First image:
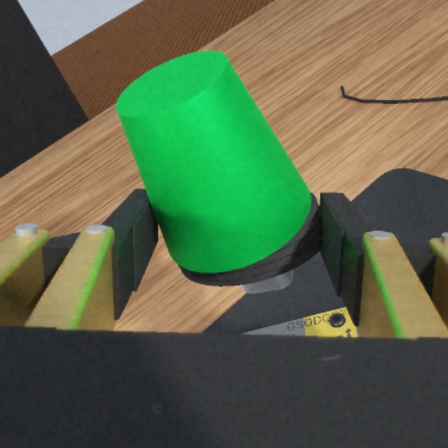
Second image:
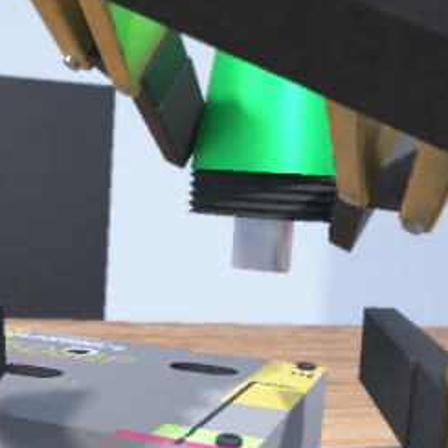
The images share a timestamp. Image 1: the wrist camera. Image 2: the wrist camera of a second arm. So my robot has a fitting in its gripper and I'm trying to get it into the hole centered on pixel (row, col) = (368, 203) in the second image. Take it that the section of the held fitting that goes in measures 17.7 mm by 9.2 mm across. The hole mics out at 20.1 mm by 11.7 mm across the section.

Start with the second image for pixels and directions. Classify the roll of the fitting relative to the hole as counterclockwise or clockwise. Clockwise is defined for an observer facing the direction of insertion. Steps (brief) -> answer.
Across its tip, its midline runs from (234, 266) to (287, 272)
Matched to the hole, that would run from (232, 266) to (288, 272)
So it's rolled about 8° clockwise
=> clockwise

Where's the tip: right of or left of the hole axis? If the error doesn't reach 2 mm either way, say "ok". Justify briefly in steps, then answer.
Tip at (260, 269), hole at (203, 368)
Gap along the axis ≈ 28.0 mm
Pushed straight in, it lands at (252, 363)
Its miss has a component of 48.8 px right
Scale that way ≈ 3.45 px/mm
Offset = 48.8 / 3.45 = 14.1 mm
=> right

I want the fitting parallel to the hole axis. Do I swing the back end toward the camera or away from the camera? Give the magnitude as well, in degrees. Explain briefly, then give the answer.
If it were straight, the fitting would be seen about 85° from end-on
It's seen about 84° from end-on
Its back end leans 85 - 84 = 1° toward the camera, so its tip points away from the camera
=> away, 1 degree

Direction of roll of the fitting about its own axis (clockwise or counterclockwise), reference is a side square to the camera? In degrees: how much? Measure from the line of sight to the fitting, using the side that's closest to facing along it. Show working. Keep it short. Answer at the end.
Across its tip, its midline runs from (234, 266) to (287, 272)
Square to the camera, that would run from (231, 267) to (288, 271)
So it's rolled about 21° clockwise
=> clockwise, 21 degrees

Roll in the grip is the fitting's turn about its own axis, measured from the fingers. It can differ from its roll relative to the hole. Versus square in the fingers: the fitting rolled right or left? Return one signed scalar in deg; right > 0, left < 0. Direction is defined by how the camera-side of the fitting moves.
-7

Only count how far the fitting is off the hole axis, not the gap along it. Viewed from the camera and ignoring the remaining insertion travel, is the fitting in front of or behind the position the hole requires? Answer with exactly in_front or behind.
behind

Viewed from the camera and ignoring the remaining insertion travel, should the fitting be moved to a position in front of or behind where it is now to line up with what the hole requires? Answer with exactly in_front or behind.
in_front

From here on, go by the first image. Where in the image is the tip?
(267, 281)

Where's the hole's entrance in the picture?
(267, 381)

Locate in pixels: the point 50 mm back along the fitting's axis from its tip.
(206, 156)

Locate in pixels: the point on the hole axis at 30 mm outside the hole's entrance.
(234, 322)

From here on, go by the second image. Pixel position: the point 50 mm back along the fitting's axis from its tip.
(274, 91)

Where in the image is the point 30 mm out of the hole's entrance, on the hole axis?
(210, 262)

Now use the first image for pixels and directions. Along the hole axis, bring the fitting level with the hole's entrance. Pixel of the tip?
(294, 337)
